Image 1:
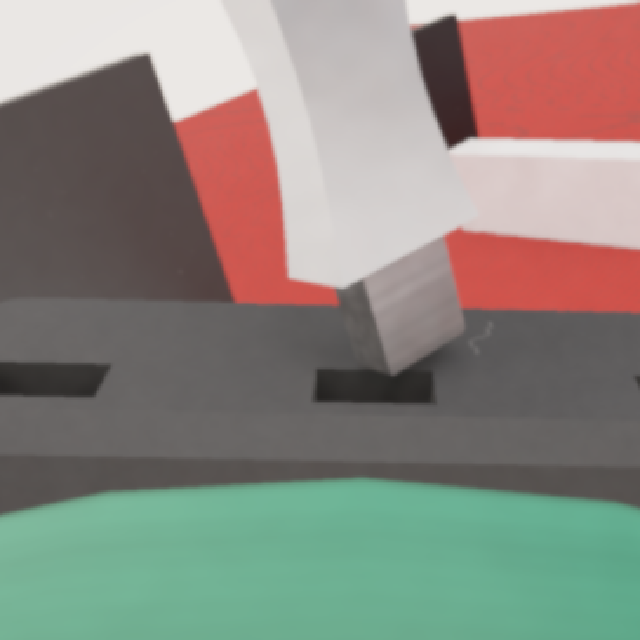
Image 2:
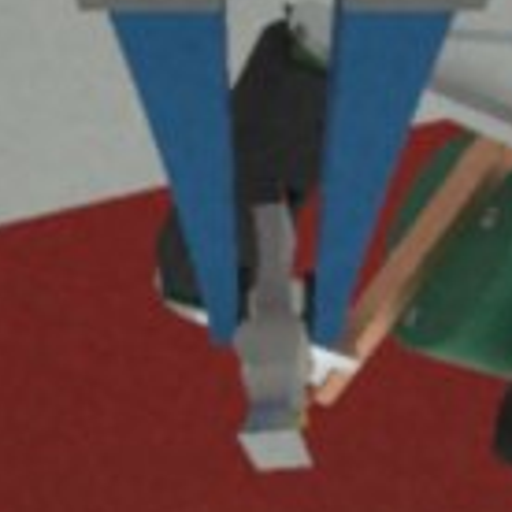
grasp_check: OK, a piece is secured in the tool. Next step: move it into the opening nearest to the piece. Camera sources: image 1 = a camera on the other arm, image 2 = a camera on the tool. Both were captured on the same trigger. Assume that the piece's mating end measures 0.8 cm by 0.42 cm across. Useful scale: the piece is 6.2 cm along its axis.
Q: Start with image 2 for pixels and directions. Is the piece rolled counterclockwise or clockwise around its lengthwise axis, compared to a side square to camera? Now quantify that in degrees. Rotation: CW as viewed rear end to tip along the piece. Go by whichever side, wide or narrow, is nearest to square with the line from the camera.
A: Hard to tell from this view: somewhere between 11.0 degrees clockwise and 21.0 degrees counterclockwise. A closer look or another angle would help.
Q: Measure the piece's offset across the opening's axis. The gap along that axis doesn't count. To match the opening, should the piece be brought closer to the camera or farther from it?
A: Farther
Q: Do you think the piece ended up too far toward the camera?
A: Yes
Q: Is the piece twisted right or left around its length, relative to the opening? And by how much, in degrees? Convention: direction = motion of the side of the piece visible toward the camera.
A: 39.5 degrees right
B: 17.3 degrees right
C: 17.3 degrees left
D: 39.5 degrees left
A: D
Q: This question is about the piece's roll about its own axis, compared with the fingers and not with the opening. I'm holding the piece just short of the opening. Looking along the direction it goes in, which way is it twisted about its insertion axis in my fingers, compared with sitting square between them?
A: Counterclockwise
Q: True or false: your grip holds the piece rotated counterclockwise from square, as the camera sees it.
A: True
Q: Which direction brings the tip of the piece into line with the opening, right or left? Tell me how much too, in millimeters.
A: 1.2 mm right
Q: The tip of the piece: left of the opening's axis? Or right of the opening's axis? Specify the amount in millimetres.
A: 1.2 mm left
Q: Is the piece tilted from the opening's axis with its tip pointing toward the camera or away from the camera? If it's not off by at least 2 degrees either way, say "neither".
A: toward
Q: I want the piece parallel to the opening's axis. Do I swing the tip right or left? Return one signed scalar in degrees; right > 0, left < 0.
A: -11.9
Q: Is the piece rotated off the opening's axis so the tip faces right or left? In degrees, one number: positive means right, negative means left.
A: 11.9
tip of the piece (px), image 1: [412, 349]
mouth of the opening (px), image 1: [374, 386]
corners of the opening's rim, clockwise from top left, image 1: [315, 368], [432, 371], [436, 404], [311, 402]
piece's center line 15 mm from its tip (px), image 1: [362, 163]
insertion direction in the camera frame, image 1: [-0.03, 0.86, 0.50]
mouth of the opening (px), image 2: [283, 203]
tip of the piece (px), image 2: [275, 192]
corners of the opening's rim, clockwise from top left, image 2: [282, 184], [303, 191], [284, 221], [264, 215]
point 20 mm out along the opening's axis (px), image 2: [299, 261]
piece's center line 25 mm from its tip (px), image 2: [275, 285]
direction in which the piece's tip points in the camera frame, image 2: [0.00, -0.86, 0.51]
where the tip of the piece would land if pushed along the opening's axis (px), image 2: [274, 188]
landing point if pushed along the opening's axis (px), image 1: [411, 363]
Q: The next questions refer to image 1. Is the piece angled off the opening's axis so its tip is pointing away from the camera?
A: no
